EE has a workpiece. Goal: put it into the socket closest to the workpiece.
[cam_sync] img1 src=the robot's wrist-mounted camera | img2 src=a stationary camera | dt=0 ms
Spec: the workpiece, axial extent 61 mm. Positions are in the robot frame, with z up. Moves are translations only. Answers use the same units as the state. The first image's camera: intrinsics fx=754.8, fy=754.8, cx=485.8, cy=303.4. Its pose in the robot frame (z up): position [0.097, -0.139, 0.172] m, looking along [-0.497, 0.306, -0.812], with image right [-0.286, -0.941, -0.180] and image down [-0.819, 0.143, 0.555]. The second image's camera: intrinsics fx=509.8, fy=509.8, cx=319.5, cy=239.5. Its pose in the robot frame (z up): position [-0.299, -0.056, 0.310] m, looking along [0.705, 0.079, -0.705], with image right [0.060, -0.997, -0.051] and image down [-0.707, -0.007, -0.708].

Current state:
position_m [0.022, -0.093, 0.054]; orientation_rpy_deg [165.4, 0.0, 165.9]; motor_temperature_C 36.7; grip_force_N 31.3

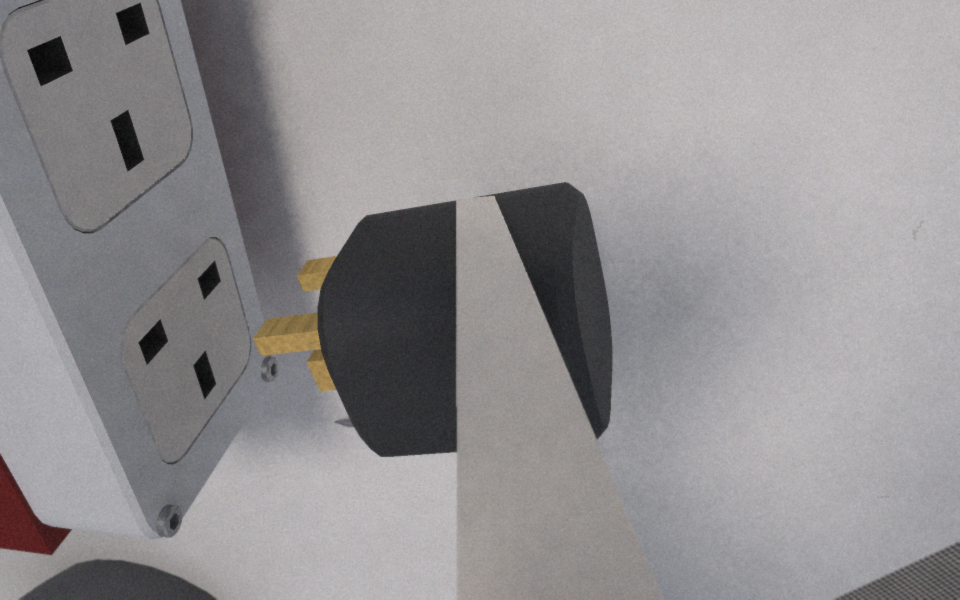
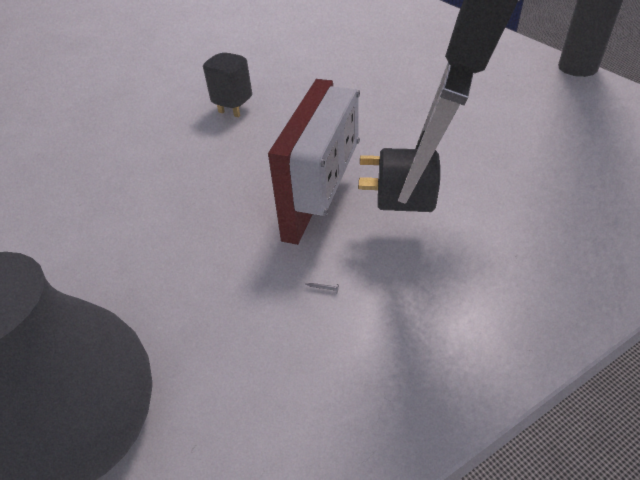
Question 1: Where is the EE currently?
[0.022, -0.093, 0.054]
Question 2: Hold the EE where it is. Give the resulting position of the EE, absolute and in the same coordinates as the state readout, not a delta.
[0.022, -0.093, 0.054]
